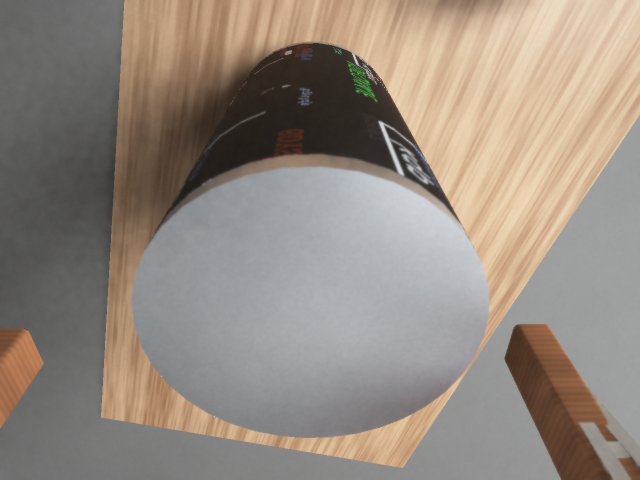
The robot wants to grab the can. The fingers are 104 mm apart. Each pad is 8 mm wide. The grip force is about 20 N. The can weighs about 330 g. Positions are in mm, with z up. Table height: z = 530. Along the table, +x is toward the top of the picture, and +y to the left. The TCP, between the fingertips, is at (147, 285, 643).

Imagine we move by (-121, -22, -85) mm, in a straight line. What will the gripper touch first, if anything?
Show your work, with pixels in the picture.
Path of the gripper's tip: (273, 344) to (340, 393)
Height above the table: 113 mm to 28 mm
After 104 mm, the body of the gripper hits the can at (287, 382).
Answer: The can

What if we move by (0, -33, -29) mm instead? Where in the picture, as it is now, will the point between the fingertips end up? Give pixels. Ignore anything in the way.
(400, 268)

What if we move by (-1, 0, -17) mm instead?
(278, 299)

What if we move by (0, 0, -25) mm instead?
(280, 276)

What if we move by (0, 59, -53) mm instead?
(102, 225)

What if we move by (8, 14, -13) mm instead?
(215, 278)

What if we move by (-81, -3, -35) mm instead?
(300, 430)
